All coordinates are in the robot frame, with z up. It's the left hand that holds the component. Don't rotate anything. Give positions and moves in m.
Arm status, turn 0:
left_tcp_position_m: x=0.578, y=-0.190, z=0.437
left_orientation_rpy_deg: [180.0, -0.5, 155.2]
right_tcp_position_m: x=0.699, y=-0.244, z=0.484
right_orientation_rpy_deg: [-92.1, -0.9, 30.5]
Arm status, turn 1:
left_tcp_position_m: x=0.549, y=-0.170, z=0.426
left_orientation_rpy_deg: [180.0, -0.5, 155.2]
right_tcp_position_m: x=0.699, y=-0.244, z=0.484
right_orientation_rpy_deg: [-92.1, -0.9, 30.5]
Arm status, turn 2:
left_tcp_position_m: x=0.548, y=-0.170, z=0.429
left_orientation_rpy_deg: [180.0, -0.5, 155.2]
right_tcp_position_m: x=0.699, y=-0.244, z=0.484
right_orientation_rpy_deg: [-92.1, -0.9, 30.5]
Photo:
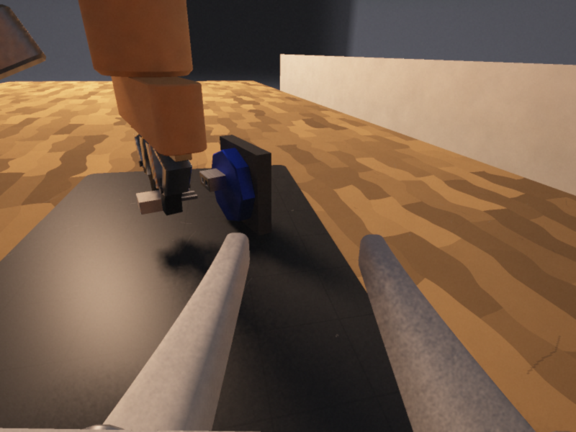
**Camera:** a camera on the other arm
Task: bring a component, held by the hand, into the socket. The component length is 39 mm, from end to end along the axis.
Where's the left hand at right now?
x=0.548, y=-0.170, z=0.429

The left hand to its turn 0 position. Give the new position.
x=0.578, y=-0.190, z=0.437

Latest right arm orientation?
[-92.1, -0.9, 30.5]
